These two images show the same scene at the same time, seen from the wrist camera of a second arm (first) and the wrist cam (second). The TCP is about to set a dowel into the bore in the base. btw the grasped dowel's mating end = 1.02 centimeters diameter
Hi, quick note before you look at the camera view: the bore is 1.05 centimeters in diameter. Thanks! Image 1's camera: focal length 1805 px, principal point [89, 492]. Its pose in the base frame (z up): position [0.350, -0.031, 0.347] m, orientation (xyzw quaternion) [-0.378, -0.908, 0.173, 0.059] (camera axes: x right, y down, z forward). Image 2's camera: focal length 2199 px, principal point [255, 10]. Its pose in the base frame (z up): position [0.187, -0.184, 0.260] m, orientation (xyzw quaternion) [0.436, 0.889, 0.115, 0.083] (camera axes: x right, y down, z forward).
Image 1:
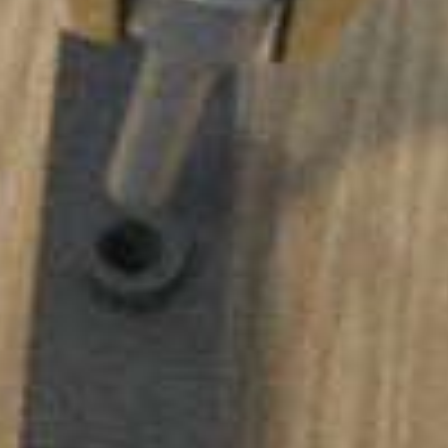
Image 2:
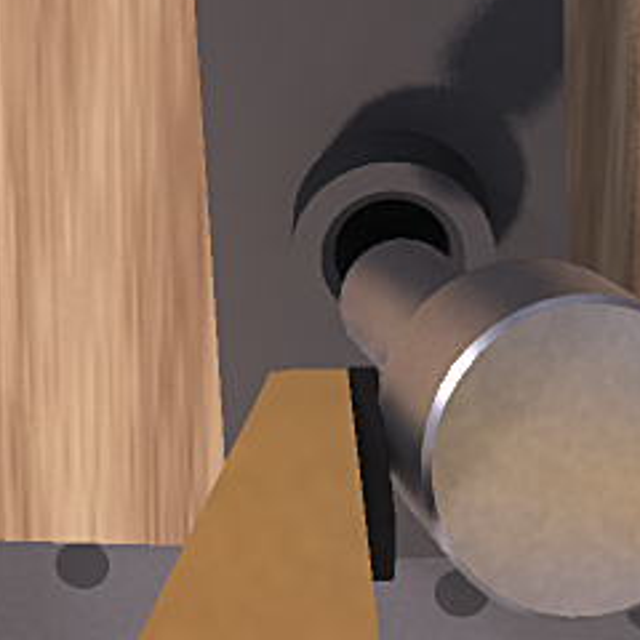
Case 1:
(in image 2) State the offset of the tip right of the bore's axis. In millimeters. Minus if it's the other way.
0.3

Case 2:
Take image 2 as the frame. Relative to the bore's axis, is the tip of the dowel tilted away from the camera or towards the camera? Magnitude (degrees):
12° away

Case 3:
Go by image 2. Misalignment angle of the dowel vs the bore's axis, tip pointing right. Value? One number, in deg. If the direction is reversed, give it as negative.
-12

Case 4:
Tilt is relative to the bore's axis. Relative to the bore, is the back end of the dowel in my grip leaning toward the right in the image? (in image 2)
Yes

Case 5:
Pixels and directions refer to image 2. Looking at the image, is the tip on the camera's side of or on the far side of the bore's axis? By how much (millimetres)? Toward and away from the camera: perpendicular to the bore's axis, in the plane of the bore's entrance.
2.2 mm to the camera's side

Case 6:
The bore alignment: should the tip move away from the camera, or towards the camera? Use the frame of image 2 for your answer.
away
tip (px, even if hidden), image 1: [136, 190]
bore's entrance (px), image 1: [133, 243]
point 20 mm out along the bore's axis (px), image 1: [133, 181]
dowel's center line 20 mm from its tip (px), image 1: [166, 104]
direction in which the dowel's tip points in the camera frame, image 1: [-0.21, 0.51, 0.83]
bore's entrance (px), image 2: [392, 258]
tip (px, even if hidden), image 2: [397, 298]
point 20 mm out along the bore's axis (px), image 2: [396, 354]
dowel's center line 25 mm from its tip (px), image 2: [476, 365]
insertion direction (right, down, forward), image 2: [0.05, -0.28, 0.96]
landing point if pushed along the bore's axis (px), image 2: [395, 235]
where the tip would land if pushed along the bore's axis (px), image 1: [136, 232]

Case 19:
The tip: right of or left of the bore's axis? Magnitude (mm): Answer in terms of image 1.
0.5 mm right
